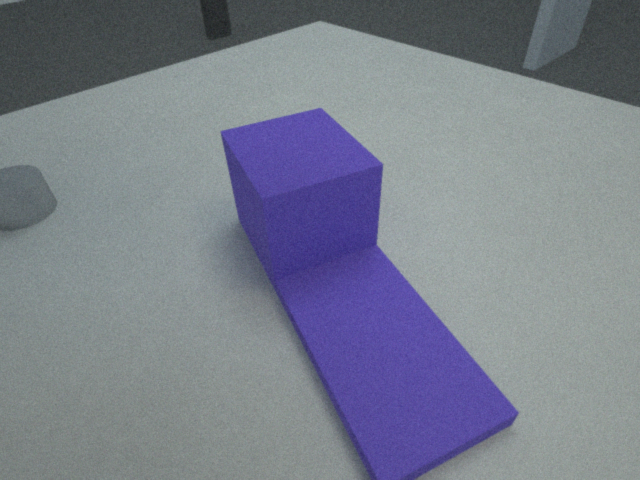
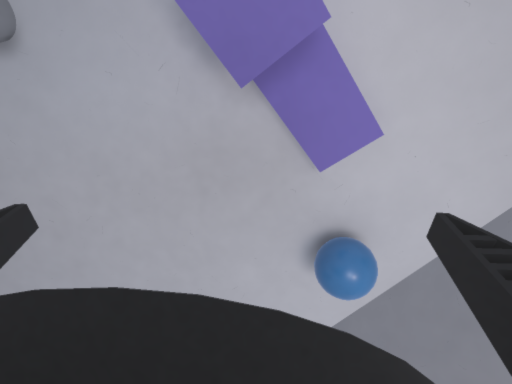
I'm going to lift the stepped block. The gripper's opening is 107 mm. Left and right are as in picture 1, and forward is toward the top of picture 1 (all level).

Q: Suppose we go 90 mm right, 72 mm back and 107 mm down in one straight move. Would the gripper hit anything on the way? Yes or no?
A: No
